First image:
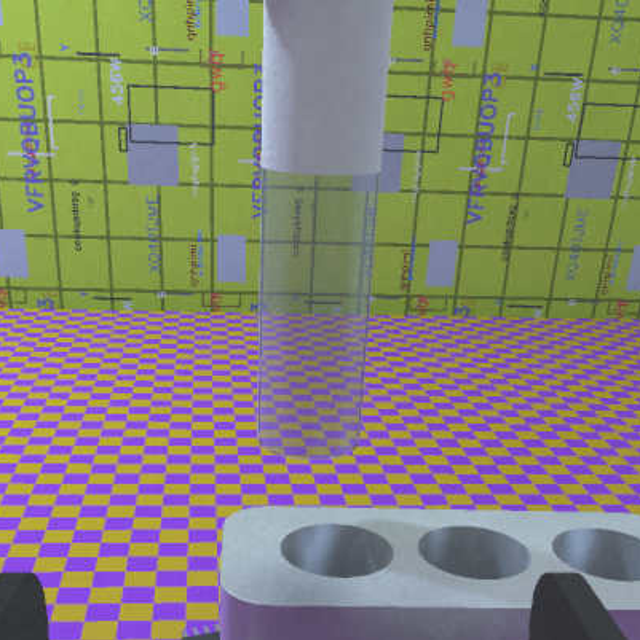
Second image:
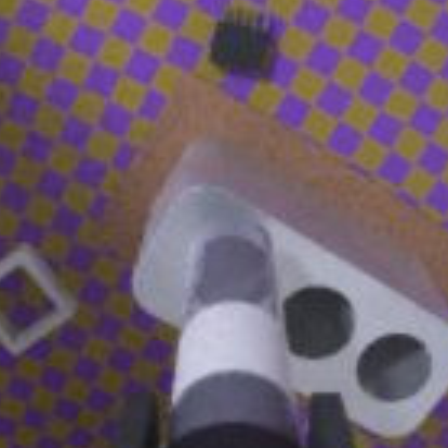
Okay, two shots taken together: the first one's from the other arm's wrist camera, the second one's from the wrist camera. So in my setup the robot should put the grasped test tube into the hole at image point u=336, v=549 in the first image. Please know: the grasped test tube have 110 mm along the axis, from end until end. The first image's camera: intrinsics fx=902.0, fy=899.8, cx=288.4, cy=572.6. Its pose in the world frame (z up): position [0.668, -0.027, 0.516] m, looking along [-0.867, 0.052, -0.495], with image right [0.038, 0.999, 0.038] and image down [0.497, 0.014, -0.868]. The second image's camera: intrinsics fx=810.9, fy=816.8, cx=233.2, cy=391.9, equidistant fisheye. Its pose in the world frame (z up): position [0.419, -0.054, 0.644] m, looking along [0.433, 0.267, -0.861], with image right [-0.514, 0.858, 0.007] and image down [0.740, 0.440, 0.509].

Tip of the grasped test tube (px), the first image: (308,442)
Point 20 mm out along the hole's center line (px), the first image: (343,463)
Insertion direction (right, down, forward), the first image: [-0.04, 0.87, 0.50]
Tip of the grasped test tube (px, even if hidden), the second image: (233,254)
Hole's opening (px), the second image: (230,275)
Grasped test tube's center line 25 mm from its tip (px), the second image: (233,293)
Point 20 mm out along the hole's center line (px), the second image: (230,303)
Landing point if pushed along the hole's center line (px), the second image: (233,230)
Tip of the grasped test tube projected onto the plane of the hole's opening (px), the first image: (304,523)

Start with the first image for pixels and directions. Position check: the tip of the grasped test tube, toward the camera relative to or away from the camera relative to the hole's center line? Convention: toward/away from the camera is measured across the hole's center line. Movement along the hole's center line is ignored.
Away

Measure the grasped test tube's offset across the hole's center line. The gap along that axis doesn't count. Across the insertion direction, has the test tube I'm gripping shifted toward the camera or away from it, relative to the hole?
It has shifted away from the camera.

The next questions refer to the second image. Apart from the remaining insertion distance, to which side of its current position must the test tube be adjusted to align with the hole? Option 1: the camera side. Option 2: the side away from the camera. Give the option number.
2

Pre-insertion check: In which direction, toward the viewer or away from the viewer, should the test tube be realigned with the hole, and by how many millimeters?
Away from the viewer, 13.9 mm

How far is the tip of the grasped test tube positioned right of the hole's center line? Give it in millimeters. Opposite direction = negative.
1.0
